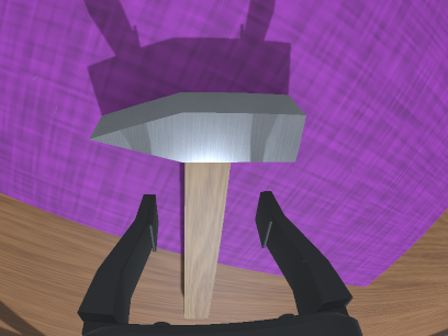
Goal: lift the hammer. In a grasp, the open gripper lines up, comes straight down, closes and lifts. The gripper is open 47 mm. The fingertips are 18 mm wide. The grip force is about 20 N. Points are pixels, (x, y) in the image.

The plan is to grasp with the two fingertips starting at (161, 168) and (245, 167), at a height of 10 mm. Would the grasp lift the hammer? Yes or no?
Yes
